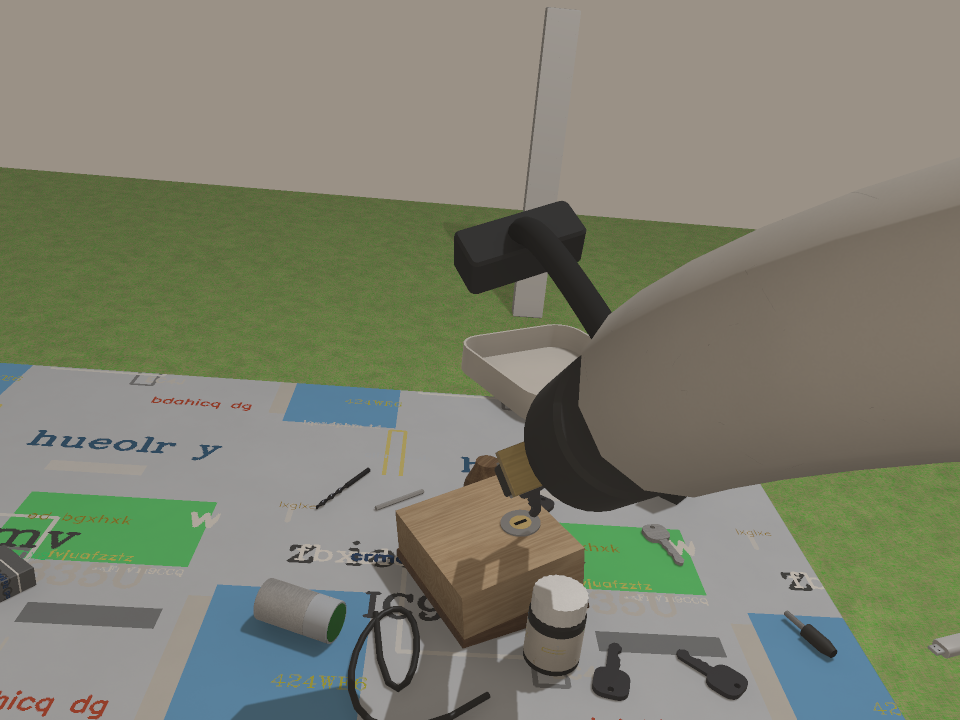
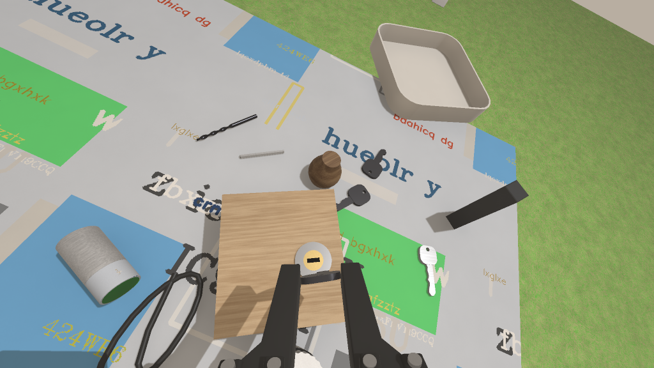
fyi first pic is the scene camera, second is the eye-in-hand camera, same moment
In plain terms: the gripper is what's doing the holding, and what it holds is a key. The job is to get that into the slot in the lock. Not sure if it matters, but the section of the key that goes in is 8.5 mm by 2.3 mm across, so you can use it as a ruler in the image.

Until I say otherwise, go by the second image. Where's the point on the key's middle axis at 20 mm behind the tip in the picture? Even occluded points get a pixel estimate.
(322,275)

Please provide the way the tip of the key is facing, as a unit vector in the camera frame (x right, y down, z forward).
[0.03, 0.25, 0.97]

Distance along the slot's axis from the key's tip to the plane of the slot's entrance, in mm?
10.6 mm

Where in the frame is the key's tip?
(323,272)

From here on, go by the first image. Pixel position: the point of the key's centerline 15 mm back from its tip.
(533,500)

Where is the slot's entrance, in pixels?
(520,522)

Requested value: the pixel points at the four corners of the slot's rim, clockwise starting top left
(513,523), (525,518), (527,521), (515,525)

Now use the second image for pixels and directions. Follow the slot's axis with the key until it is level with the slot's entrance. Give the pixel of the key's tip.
(321,274)

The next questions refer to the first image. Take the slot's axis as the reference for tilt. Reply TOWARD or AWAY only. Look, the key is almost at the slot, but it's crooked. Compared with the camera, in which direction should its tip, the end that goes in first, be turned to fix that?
TOWARD

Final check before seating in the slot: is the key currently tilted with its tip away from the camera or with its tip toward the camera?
It is tilted with its tip 14° away from the camera.

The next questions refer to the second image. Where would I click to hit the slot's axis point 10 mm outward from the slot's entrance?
(314,257)

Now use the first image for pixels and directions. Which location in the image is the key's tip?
(535,515)

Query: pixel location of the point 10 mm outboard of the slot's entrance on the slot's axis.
(520,510)

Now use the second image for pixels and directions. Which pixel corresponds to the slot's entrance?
(313,260)

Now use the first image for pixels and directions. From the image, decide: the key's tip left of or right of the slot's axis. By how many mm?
9.6 mm right

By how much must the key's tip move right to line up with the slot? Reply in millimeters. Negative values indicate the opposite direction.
-9.6

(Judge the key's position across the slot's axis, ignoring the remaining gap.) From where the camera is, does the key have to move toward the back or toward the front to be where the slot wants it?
back

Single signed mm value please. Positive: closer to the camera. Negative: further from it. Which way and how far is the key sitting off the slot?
6.4

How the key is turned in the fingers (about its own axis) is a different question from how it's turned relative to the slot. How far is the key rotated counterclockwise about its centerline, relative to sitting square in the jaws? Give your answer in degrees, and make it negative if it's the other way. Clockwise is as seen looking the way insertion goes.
7

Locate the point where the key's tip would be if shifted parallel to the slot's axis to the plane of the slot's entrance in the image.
(535,528)

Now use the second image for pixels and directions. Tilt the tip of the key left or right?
Left
